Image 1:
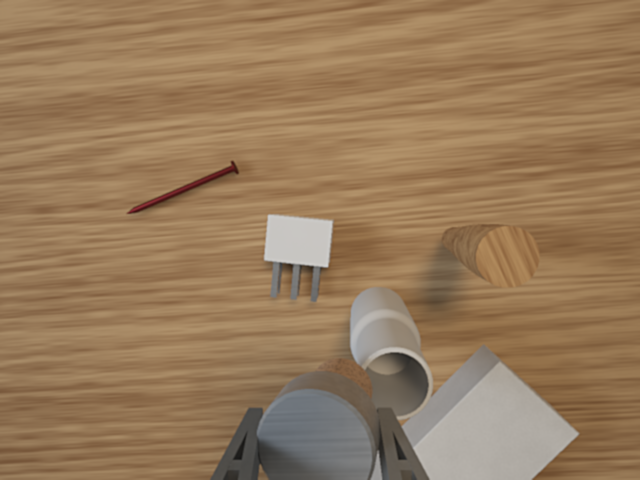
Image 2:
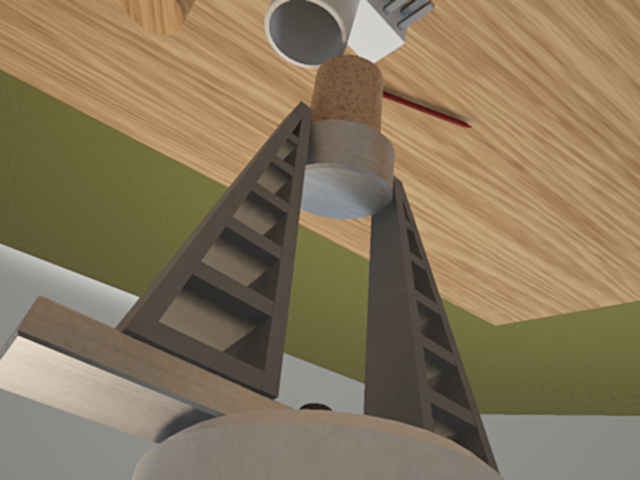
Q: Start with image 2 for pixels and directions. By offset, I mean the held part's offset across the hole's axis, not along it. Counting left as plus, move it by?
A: 18.9 mm
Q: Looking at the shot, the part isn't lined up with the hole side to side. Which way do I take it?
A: Left
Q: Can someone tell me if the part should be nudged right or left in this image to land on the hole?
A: It should be nudged left.
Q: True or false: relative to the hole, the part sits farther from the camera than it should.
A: True
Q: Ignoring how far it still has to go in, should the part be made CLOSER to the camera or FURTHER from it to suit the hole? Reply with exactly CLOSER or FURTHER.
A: CLOSER
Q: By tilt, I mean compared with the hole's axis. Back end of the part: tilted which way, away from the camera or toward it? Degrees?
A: Away from the camera, 3.6°
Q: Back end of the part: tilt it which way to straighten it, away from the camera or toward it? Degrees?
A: Toward the camera, 3.6°
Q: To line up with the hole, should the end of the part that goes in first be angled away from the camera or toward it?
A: away
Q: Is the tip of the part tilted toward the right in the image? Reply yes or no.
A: no
